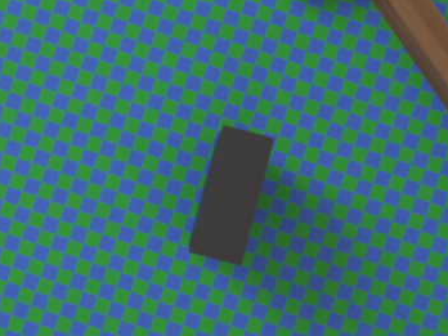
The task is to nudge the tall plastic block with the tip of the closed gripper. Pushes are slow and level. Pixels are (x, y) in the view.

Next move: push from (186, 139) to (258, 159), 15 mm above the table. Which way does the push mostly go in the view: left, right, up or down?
right

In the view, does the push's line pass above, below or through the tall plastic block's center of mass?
Above it

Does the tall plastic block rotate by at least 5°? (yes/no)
yes
